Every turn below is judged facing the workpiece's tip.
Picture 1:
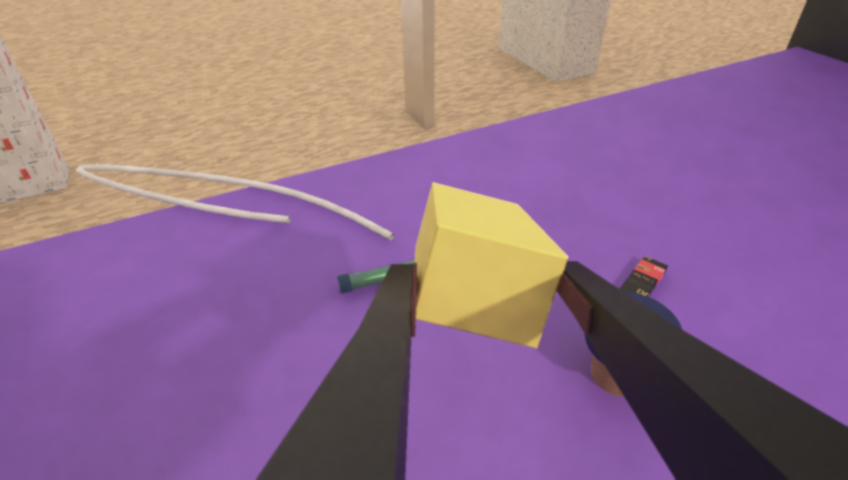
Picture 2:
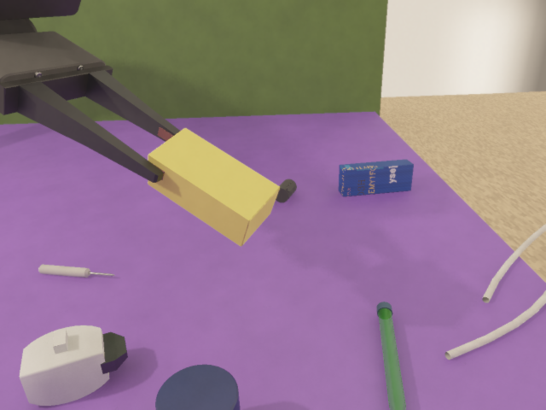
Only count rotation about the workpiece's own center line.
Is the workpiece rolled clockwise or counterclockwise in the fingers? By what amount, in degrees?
16 deg counterclockwise
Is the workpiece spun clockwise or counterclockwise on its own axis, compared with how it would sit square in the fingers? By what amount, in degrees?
16 deg counterclockwise
